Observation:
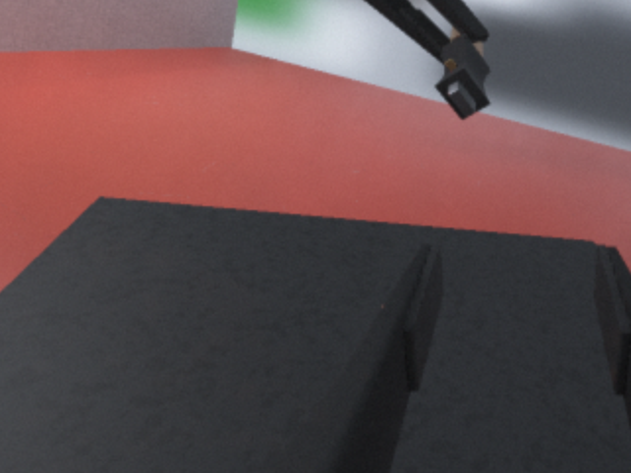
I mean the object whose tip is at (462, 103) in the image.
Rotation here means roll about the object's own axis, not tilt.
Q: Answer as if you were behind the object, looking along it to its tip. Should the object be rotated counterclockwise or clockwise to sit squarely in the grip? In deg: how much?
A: 18.9° clockwise
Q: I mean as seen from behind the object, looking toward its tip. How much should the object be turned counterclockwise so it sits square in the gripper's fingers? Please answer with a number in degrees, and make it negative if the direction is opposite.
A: -18.9
